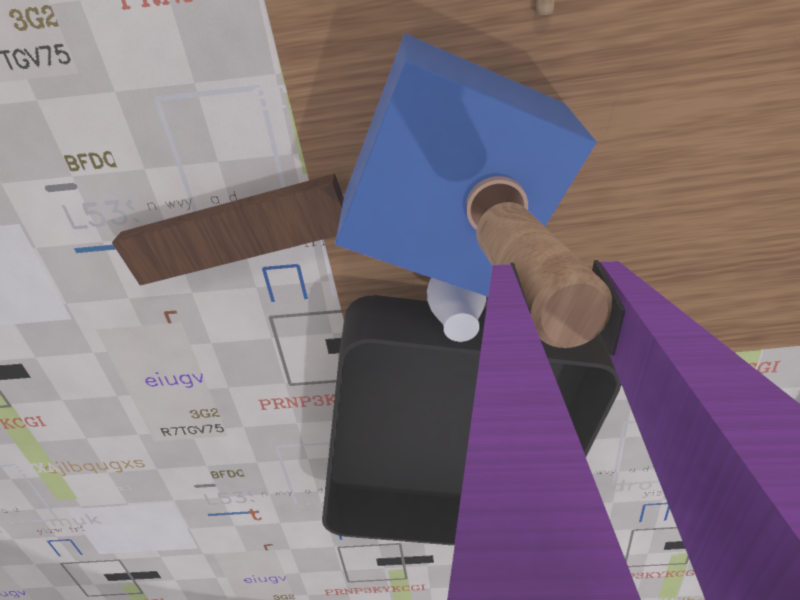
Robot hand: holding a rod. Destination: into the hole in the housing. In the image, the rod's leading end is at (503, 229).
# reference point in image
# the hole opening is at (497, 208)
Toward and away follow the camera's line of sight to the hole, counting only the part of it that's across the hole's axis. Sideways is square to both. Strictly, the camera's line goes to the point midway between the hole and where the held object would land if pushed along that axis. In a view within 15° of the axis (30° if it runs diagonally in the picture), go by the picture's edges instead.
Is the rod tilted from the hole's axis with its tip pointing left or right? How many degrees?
left, 8°
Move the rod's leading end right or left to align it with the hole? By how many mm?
0.0 mm
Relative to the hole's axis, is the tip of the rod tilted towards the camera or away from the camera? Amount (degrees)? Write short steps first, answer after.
If it were straight, the rod would be seen about 30° from end-on
It's seen about 23° from end-on
Its tail end leans 30 - 23 = 7° towards the camera, so its tip points away from the camera
So: away, 7°
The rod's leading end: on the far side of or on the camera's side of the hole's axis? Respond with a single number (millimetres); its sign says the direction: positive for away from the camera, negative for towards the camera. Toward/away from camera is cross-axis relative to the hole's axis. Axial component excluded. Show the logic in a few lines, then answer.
Tip at (503, 229), hole at (497, 208)
Gap along the axis ≈ 26.9 mm
Pushed straight in, it lands at (493, 196)
Its miss has a component of 12.9 px towards the camera
Scale that way ≈ 2.3 px/mm
Offset = 12.9 / 2.3 = 5.6 mm
So: -5.6
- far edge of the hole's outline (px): (504, 230)
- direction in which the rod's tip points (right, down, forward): [-0.08, -0.41, 0.91]
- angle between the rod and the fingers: 12°
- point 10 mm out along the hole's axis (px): (501, 220)
